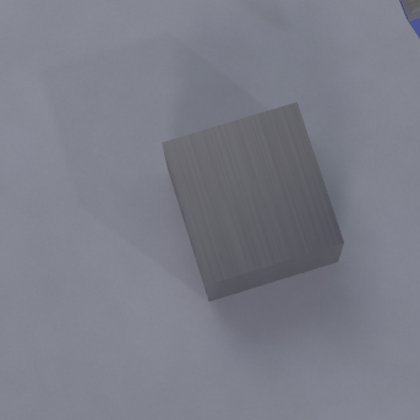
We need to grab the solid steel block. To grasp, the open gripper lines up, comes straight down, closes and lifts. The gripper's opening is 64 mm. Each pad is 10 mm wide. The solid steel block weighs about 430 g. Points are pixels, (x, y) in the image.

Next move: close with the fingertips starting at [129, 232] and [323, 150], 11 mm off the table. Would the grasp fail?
No.
